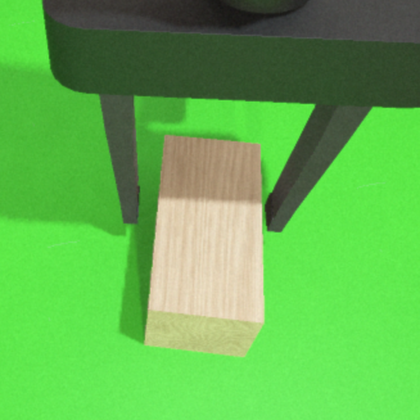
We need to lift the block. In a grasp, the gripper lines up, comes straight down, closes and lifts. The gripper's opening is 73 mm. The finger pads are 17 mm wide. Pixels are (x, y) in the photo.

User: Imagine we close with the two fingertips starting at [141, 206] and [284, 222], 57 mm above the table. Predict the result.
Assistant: The fingers miss it, and close on air.
